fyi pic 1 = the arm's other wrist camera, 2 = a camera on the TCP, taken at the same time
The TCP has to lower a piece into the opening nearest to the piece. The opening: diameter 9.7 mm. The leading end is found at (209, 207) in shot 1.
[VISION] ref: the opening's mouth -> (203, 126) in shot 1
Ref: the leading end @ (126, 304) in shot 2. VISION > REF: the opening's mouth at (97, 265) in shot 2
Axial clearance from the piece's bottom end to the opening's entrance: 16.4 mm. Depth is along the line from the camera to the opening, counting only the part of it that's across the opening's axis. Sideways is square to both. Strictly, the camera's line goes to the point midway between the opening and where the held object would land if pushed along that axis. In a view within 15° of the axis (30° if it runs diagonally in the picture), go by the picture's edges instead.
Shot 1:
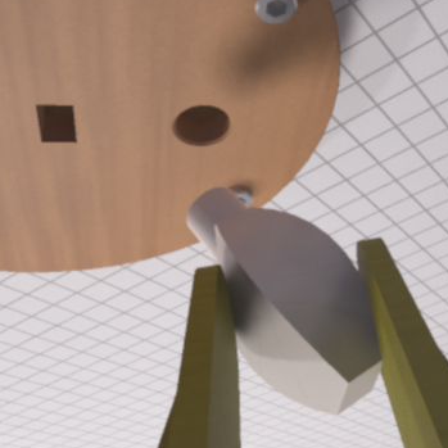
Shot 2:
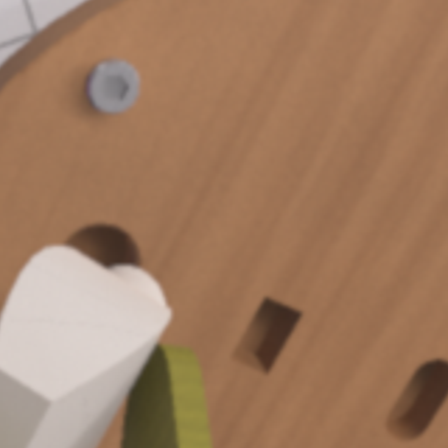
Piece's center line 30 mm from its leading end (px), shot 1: (327, 347)
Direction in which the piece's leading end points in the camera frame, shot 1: [-0.60, -0.58, 0.55]
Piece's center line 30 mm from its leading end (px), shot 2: (29, 393)
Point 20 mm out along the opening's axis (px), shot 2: (129, 329)
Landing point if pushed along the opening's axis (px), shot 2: (101, 253)
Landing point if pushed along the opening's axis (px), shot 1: (203, 132)
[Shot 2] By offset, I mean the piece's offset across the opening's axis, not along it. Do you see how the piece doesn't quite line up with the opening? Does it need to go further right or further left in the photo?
It needs to go further left.
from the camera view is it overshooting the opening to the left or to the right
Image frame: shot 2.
to the right
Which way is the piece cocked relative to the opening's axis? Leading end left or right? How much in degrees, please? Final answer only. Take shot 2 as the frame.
Right, 23°
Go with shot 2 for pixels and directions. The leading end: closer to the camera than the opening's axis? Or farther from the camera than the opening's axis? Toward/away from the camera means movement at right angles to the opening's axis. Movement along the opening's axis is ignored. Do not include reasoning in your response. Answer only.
Closer
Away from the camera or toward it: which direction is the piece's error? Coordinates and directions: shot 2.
Toward the camera.
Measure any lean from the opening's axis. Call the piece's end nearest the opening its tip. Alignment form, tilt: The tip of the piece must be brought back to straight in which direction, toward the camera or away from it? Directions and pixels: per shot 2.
The tip must be brought back 18° toward the camera.
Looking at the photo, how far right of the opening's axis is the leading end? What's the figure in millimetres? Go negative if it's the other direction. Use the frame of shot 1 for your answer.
+0.1
